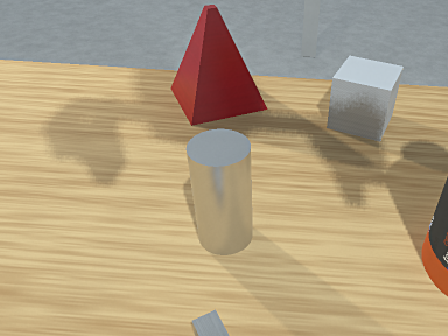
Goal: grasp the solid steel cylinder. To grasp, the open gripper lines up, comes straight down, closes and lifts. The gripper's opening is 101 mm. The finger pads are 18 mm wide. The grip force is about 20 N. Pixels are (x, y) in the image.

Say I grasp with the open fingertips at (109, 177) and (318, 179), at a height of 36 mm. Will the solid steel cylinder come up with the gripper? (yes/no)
yes
